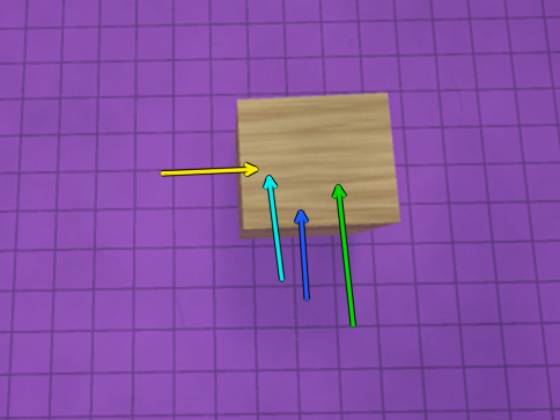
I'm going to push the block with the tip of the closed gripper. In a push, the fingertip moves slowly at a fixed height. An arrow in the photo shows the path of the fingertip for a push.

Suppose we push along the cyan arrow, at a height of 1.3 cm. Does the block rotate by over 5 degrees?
Yes.
